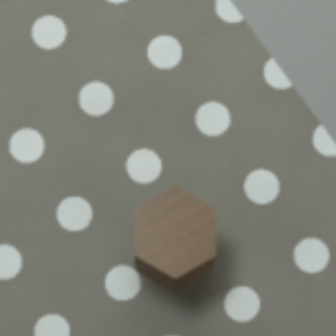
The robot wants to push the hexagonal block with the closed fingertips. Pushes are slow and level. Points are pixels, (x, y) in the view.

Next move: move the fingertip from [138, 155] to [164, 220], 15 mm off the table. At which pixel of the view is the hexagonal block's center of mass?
[174, 240]

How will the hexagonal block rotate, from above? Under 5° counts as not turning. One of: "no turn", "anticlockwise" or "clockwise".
no turn
